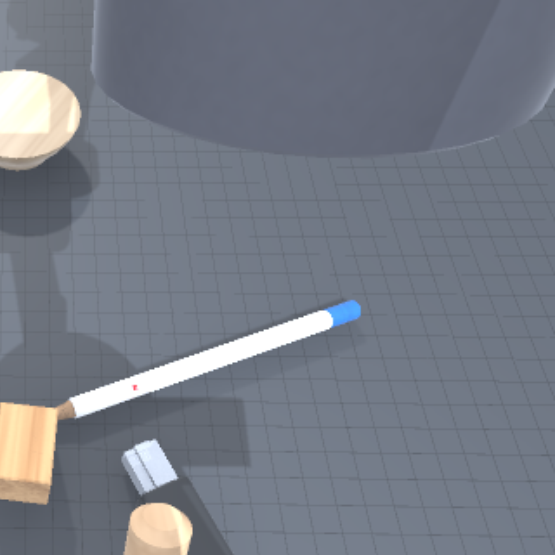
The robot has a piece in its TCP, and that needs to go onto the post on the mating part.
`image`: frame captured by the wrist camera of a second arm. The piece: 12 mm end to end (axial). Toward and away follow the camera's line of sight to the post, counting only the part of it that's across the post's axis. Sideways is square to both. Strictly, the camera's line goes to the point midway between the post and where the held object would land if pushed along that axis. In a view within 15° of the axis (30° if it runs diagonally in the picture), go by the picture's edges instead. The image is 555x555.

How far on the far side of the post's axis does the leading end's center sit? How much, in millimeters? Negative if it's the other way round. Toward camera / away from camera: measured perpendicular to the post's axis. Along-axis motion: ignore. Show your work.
Leading end at [299, 66], post at [162, 516]
Gap along the axis ≈ 39.2 mm
Pushed straight on, it lands at [190, 506]
Its miss has a component of 16.4 px away from the camera
Scale that way ≈ 6.81 px/mm
Offset = 16.4 / 6.81 = 2.4 mm
Answer: +2.4
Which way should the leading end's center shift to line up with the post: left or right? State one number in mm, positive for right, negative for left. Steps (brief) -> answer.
Leading end at [299, 66], post at [162, 516]
Gap along the axis ≈ 39.2 mm
Pushed straight on, it lands at [190, 506]
Its miss has a component of 25.0 px right
Scale that way ≈ 10.46 px/mm
Offset = 25.0 / 10.46 = 2.4 mm
Answer: -2.4
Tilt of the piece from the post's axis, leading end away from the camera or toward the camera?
away
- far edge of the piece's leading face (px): [310, 7]
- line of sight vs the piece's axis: 72°
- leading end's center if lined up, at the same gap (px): [257, 69]
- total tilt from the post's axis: 12°
